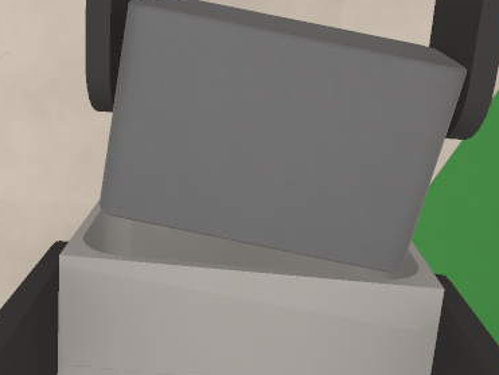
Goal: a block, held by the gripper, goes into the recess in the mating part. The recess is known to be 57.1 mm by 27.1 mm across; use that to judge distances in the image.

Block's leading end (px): (250, 217)
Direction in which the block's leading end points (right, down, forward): [-0.19, 0.93, 0.30]
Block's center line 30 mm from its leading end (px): (290, 45)

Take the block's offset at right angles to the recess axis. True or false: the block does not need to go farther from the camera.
False
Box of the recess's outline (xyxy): [72, 196, 430, 283]
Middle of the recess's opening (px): (248, 234)
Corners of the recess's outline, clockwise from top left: (109, 196), (389, 220), (430, 283), (72, 251)

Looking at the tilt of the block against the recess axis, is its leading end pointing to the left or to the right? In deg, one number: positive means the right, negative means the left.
-7.5
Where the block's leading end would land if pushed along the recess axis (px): (247, 247)
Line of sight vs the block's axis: 64.1°
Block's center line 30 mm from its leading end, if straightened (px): (265, 39)
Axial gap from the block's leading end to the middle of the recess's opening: 5.6 mm

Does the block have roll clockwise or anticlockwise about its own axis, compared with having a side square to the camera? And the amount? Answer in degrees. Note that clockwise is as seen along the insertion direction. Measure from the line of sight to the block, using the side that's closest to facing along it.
Anticlockwise, 5.5°

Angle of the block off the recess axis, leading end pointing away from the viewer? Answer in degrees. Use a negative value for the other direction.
5.3
